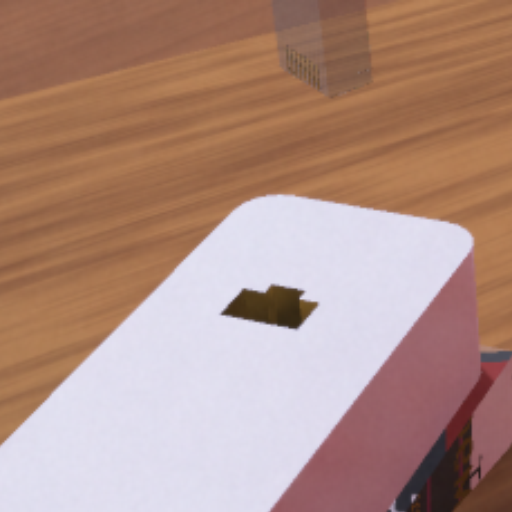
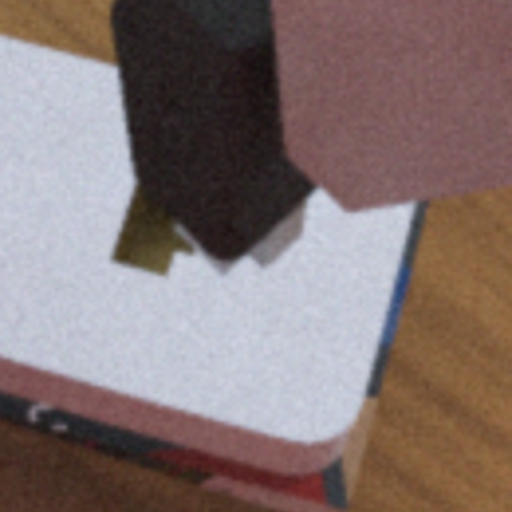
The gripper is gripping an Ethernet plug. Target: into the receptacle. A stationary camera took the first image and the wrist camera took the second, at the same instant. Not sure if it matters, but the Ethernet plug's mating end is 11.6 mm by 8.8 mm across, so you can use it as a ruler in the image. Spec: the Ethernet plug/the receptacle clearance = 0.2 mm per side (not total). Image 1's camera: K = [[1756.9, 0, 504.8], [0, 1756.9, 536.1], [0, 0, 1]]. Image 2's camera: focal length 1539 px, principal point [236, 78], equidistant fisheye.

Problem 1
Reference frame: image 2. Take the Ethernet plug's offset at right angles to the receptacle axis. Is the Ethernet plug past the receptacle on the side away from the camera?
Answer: No
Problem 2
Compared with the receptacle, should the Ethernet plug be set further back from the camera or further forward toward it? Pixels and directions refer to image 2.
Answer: Further back
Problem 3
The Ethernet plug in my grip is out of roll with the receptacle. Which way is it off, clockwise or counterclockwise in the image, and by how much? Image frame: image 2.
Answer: Clockwise, by 30°.
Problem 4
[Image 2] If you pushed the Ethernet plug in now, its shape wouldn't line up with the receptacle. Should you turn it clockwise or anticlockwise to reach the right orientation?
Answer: Turn it anticlockwise.
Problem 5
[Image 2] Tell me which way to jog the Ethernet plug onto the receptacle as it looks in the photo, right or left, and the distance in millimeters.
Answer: Left, 9 millimeters
